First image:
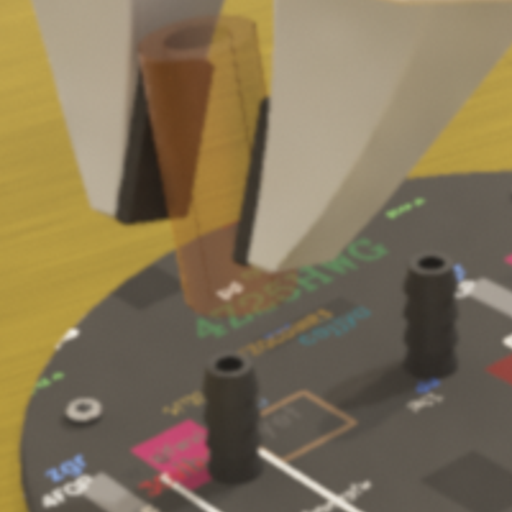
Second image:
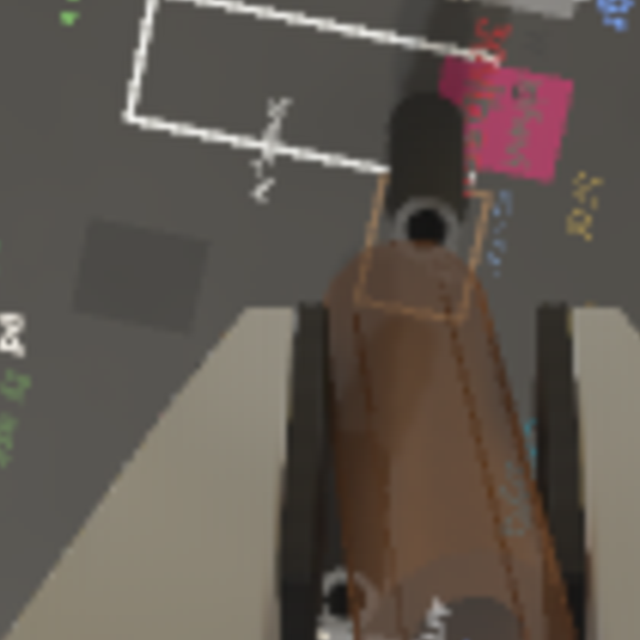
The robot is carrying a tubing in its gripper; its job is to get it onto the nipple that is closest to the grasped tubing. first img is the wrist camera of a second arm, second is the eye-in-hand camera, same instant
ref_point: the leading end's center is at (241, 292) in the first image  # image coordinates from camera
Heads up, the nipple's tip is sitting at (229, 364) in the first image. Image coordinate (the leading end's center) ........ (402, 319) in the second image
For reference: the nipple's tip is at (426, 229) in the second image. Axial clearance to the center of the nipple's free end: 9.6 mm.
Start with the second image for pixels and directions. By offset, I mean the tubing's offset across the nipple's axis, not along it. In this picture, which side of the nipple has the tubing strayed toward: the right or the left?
It has strayed toward the left.
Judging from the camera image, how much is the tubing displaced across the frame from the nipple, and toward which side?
1.7 mm toward the left
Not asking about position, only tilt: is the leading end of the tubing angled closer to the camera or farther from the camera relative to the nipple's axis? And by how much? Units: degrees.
0.1° closer
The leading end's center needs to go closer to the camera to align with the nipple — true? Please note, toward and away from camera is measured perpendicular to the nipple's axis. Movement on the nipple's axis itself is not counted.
yes
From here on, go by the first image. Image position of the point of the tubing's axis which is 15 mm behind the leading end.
(219, 167)
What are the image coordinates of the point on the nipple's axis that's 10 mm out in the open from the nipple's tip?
(224, 288)
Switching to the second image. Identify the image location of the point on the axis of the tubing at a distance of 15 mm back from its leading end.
(431, 467)
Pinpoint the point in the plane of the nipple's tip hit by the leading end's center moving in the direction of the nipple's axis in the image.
(404, 240)
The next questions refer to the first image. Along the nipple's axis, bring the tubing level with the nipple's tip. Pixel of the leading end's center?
(245, 365)
